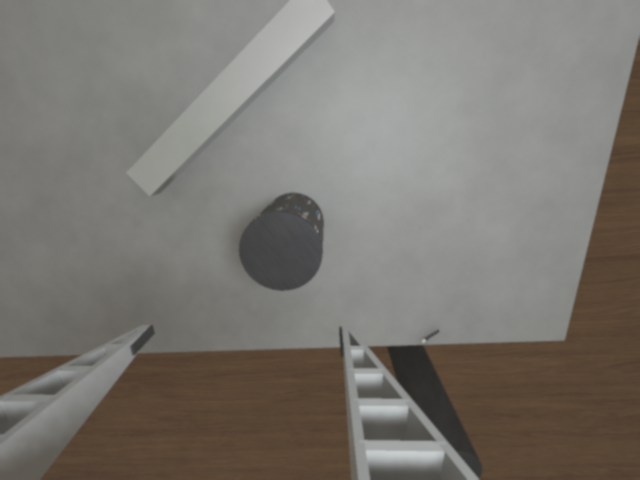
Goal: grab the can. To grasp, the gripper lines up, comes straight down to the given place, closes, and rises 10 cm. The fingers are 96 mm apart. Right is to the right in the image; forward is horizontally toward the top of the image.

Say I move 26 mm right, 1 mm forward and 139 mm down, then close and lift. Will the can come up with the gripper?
No

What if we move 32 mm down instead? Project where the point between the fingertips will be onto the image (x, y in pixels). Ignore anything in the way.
[259, 298]

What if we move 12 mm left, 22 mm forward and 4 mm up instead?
[215, 295]

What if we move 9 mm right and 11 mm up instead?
[259, 343]

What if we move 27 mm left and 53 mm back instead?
[206, 408]
